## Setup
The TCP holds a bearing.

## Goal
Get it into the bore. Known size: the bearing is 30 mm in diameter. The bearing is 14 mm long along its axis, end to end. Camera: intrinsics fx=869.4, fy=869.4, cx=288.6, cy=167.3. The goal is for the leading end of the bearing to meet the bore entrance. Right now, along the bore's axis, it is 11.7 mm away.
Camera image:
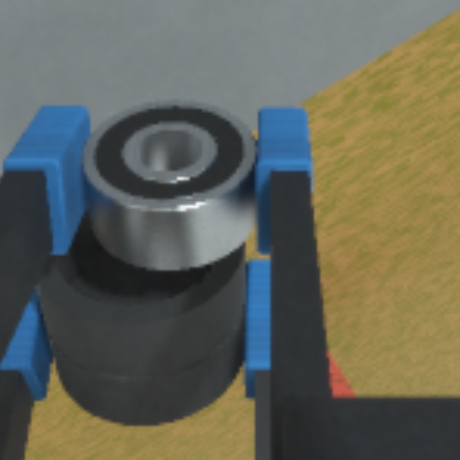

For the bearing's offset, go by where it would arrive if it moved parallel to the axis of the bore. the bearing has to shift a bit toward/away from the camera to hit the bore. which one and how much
away, 4.7 mm
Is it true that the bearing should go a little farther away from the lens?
Yes
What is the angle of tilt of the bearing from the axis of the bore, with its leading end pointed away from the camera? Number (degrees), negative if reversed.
0
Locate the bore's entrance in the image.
(139, 242)
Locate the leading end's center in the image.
(175, 209)
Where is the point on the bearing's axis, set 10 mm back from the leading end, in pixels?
(171, 167)
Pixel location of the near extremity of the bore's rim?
(144, 301)
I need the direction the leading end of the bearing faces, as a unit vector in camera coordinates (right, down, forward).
[-0.02, 0.77, 0.64]
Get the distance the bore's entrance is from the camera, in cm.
17.0 cm
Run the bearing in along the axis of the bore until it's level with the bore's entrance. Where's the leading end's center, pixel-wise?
(178, 254)
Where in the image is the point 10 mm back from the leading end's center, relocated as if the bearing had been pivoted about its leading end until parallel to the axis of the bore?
(171, 167)
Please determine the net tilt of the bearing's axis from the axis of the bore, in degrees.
0
